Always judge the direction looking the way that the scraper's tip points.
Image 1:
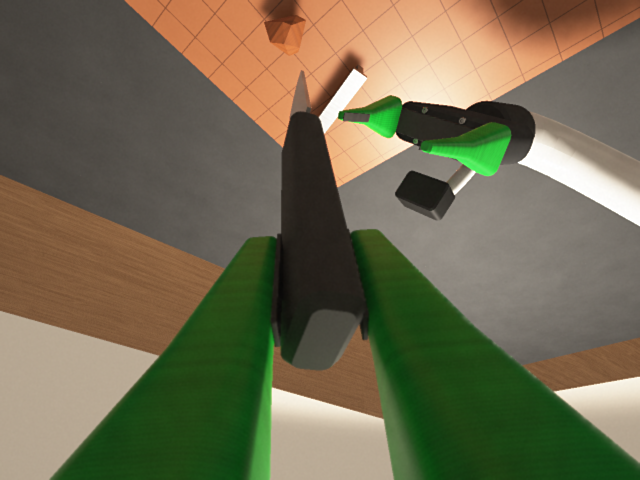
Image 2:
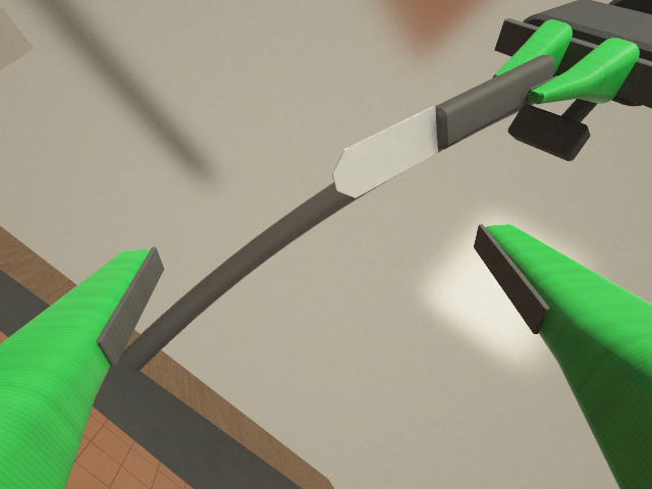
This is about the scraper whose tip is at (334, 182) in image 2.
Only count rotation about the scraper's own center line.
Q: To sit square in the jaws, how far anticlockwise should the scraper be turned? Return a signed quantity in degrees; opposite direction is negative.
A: 19
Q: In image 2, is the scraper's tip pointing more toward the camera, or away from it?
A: toward
